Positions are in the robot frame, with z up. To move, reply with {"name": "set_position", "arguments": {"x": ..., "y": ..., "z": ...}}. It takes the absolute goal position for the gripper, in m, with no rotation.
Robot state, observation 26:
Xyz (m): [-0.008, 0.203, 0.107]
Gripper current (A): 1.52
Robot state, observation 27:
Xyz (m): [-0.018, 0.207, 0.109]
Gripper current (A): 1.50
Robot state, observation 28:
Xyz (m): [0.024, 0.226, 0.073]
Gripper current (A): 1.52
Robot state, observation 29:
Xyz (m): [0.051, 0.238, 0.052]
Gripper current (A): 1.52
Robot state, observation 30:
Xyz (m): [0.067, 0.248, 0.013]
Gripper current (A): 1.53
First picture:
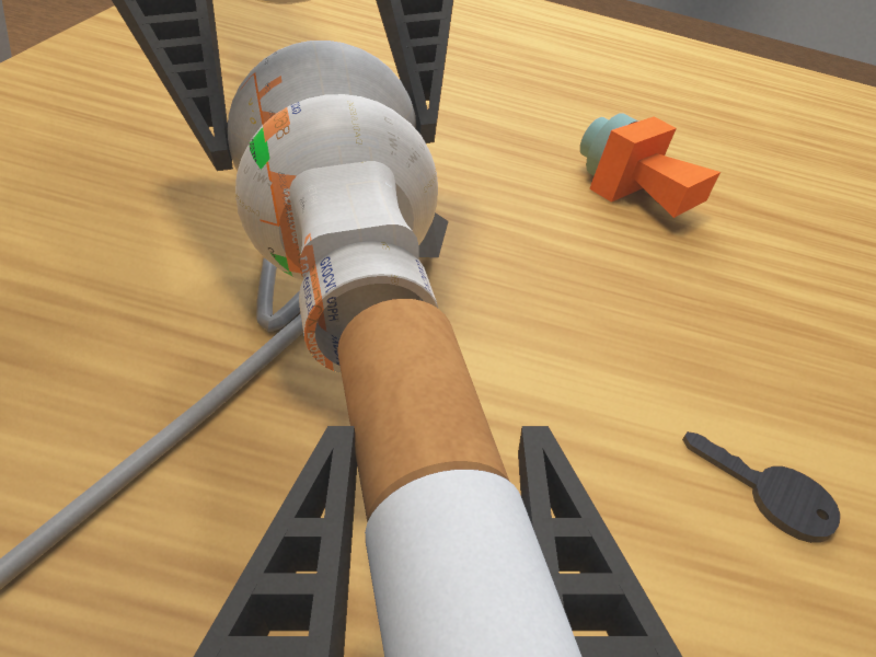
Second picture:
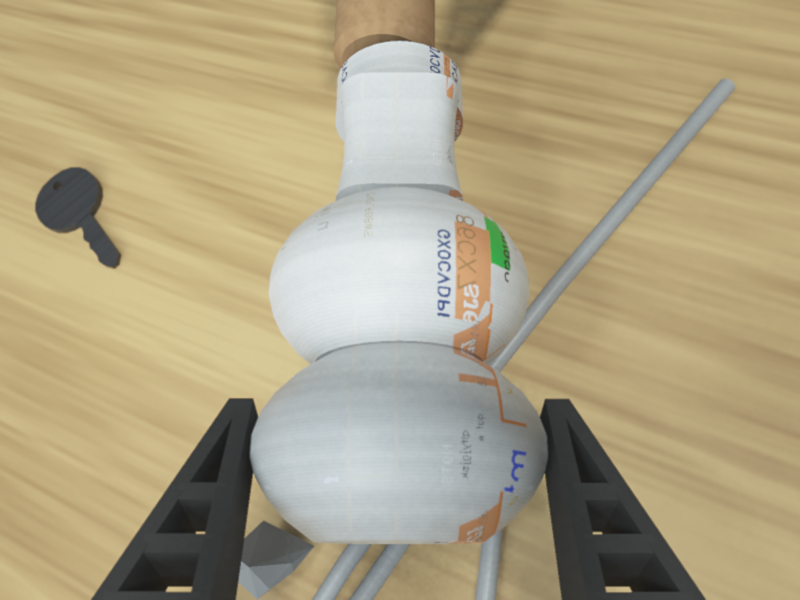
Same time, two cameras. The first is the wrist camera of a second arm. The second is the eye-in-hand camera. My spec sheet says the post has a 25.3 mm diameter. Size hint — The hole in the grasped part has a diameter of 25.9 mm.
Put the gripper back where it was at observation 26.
{"name": "set_position", "arguments": {"x": -0.008, "y": 0.203, "z": 0.107}}
